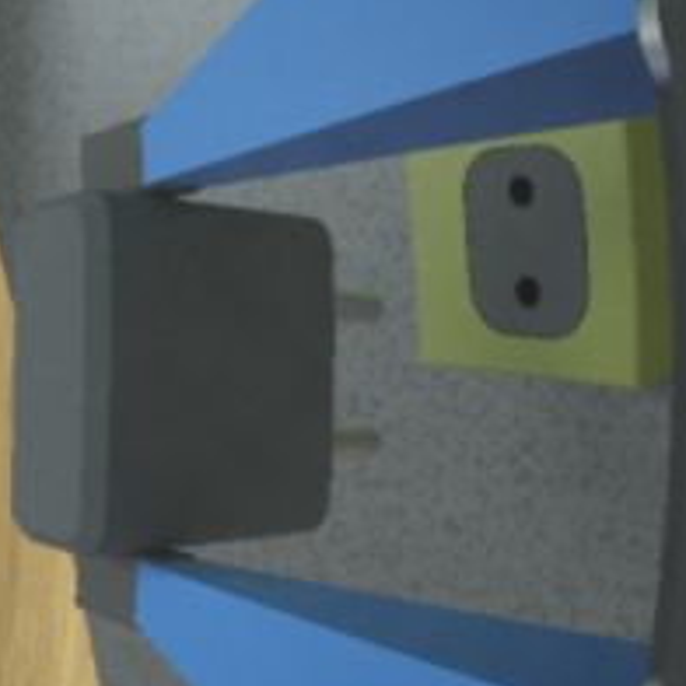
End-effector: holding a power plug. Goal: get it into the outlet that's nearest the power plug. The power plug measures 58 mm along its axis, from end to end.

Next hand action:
Tilt the power plug's back end 11 deg down in the image and 2 deg away from the camera, pivoting on its tip. Turn it 5 deg clockwise, as seen from its back end. Move the power plug 14.6 mm up in the image and 8.1 mm away from the camera. Then guide it straight in.
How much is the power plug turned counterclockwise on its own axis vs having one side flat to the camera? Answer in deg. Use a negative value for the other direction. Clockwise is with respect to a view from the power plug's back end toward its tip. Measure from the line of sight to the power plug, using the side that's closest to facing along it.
0
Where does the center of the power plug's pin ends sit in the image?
(375, 375)
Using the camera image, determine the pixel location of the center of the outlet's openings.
(524, 242)
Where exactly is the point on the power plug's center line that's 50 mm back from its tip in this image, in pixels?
(100, 372)
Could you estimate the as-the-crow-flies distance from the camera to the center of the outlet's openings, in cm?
21.0 cm
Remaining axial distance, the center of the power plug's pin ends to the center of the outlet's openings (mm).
63.8 mm
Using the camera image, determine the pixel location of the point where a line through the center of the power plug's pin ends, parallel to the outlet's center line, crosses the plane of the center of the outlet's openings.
(576, 309)
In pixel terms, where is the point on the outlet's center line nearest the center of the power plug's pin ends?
(314, 287)
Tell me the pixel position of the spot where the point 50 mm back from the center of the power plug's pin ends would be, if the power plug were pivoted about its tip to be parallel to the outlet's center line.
(103, 455)
